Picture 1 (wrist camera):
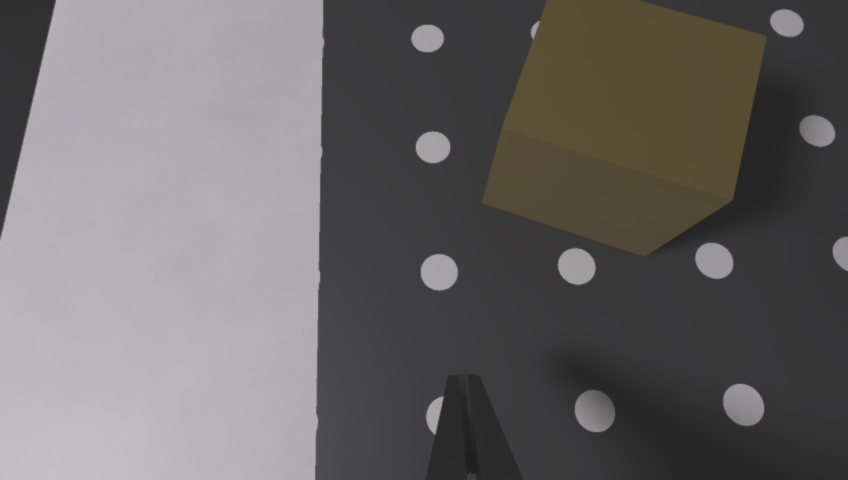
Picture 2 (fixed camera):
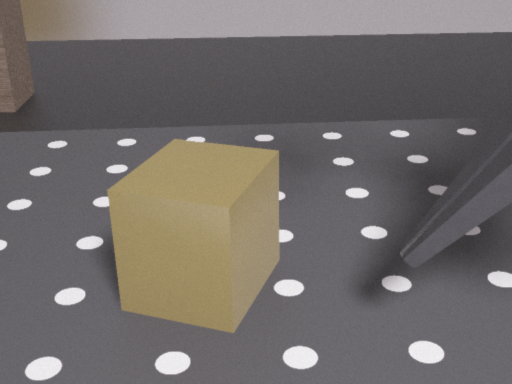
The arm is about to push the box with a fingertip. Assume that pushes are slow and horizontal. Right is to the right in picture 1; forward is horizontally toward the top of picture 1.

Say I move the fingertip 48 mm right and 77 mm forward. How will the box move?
It slides along with almost no turn.

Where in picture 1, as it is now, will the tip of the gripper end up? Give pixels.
(594, 155)
